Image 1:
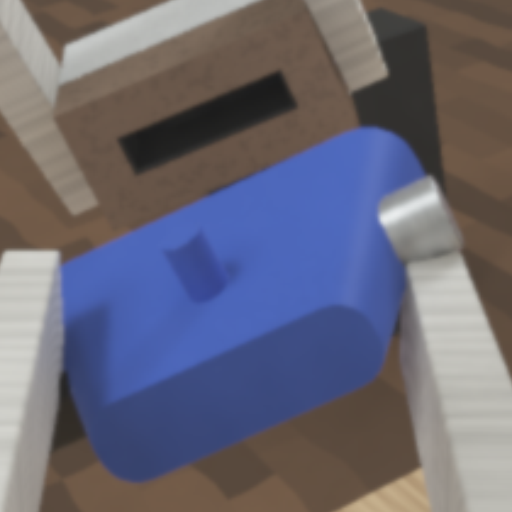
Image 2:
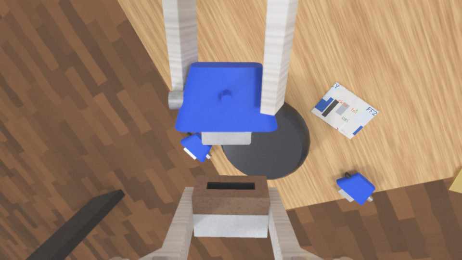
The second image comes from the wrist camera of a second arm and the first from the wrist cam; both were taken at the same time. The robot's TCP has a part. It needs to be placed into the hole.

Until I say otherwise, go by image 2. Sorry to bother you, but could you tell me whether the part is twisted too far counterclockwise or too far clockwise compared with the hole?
Counterclockwise
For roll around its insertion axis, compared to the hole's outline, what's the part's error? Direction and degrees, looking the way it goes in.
Counterclockwise 3°
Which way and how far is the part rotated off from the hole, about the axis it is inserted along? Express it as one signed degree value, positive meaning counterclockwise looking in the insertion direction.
+3°
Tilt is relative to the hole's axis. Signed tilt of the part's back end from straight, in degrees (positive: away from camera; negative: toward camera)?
-2°
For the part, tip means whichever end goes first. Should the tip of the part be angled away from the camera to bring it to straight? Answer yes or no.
no
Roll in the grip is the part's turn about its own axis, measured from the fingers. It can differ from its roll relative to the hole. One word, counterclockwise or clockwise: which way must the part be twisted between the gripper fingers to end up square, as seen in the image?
clockwise
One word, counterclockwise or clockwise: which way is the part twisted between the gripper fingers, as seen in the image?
counterclockwise
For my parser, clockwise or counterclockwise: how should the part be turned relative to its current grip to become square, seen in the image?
clockwise
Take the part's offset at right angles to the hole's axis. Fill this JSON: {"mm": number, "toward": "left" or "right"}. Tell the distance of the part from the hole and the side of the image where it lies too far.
{"mm": 2.0, "toward": "left"}
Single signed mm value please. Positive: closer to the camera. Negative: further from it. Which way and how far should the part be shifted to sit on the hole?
1.4
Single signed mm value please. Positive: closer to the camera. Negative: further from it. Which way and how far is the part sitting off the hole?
-1.4
